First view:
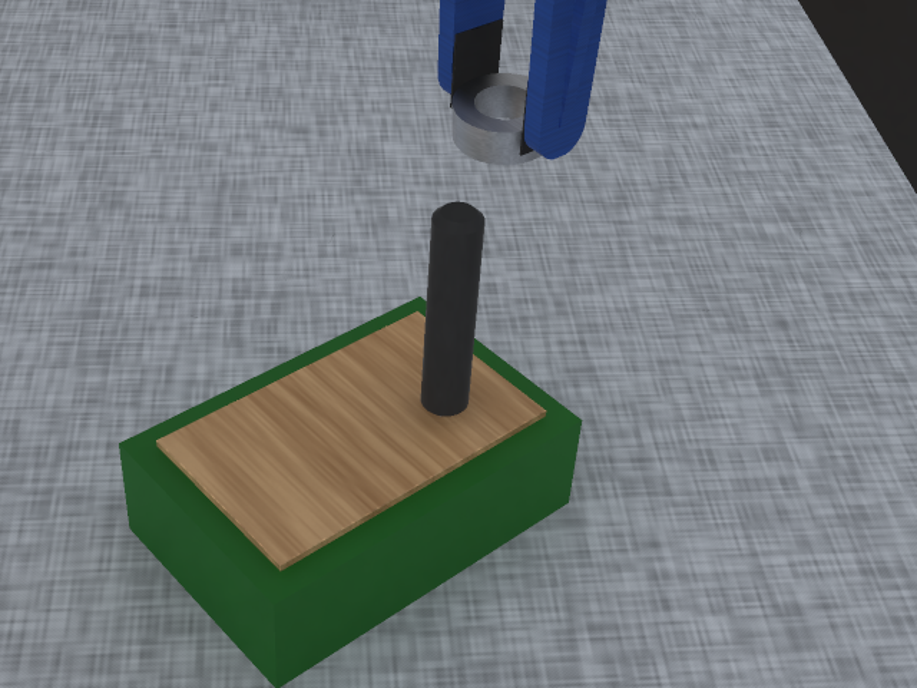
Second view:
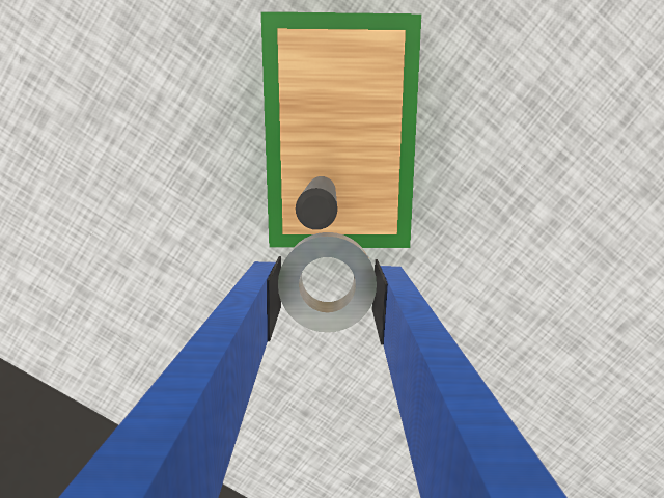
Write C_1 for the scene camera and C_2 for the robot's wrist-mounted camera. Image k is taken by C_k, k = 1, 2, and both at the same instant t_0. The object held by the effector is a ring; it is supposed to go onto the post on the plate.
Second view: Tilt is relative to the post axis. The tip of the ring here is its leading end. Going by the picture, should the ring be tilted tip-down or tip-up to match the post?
tip-up

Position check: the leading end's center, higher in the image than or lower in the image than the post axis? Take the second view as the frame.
lower
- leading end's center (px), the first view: (503, 135)
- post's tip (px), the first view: (458, 212)
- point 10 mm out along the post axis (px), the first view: (461, 174)
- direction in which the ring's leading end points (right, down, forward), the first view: [0.00, 0.72, 0.69]
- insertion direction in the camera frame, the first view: [-0.06, 0.76, 0.64]
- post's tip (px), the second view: (316, 210)
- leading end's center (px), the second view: (327, 276)
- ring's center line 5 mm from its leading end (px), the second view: (327, 281)
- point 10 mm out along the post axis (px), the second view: (314, 215)
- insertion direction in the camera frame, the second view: [-0.02, -0.23, 0.97]
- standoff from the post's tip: 0.0126 m
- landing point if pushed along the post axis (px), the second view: (328, 263)
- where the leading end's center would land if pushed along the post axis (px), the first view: (499, 182)

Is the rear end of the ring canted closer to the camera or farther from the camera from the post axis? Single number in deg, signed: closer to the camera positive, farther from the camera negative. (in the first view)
3.9

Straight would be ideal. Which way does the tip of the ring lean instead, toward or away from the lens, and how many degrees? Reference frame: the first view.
Away from the lens, 3.9°

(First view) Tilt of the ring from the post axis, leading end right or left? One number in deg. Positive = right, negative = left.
3.5

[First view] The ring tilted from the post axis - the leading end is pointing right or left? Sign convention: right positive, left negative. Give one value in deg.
3.5
